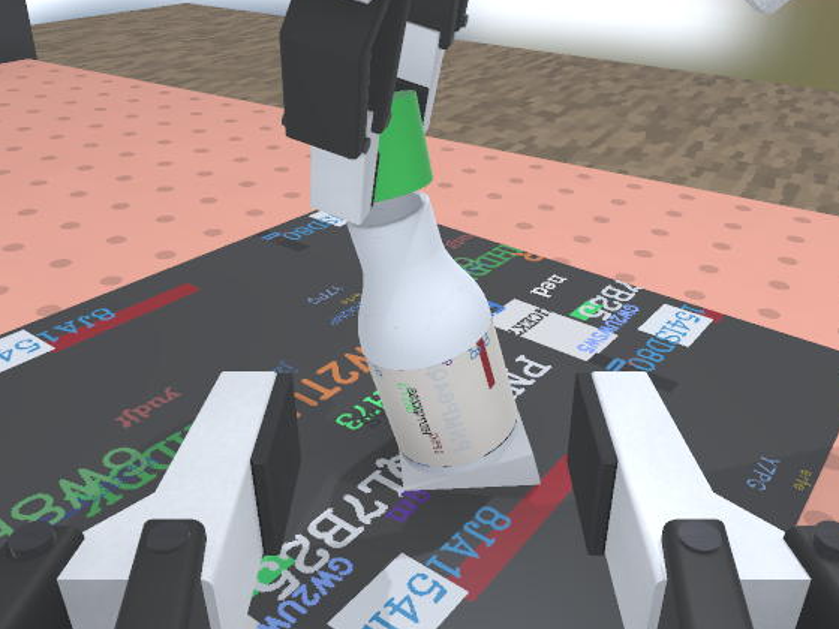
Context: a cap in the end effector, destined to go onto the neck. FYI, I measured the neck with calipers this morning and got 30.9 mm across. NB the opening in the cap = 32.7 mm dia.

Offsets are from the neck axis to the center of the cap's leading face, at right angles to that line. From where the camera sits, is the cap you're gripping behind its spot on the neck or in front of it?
In front
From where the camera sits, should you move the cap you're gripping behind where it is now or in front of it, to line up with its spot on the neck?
Behind
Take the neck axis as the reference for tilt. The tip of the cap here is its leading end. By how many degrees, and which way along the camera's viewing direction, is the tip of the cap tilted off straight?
9° toward the camera
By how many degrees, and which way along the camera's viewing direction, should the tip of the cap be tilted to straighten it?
9° away from the camera
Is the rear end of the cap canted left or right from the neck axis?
Right
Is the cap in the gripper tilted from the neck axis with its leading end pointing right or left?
Left
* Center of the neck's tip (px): (387, 208)
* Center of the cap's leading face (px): (380, 189)
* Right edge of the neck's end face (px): (426, 195)
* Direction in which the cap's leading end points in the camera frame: [0.20, 0.91, 0.36]
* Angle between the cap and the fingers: 32°
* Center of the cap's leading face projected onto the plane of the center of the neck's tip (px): (388, 214)
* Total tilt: 10°
